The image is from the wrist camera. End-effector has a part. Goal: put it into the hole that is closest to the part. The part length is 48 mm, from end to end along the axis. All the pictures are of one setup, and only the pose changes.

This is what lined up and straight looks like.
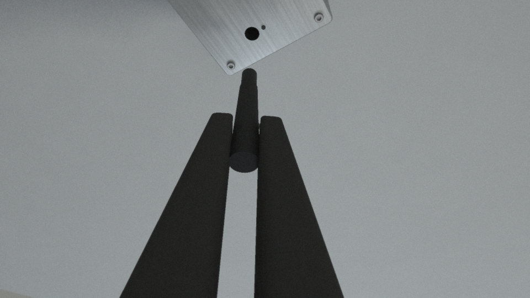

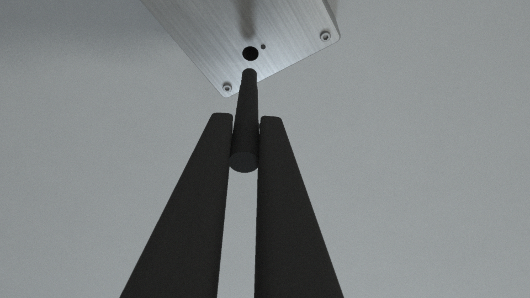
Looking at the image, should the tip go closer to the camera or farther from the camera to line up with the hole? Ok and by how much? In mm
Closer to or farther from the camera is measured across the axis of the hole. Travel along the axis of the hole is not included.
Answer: 2.6 mm closer
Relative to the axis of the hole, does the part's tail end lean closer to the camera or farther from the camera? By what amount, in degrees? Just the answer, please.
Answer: 0 deg
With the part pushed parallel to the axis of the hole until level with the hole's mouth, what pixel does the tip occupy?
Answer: (250, 59)

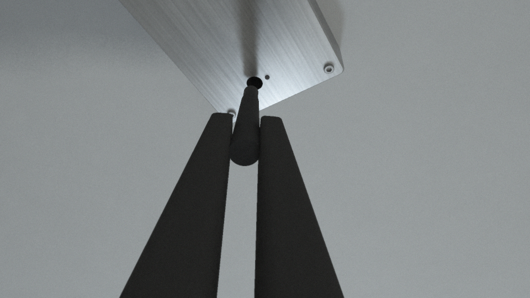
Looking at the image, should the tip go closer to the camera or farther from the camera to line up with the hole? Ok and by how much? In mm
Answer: 0.8 mm closer
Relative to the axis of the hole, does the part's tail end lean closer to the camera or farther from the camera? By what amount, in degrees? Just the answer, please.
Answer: 14 deg closer
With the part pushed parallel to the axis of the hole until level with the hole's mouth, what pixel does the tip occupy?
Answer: (251, 84)

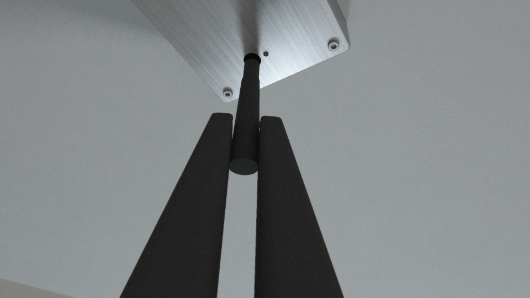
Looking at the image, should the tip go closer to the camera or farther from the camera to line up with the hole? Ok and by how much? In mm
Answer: 1.3 mm closer
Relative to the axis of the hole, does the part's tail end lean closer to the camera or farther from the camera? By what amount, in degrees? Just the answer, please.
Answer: 3 deg farther
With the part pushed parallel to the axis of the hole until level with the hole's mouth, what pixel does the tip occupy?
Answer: (252, 63)
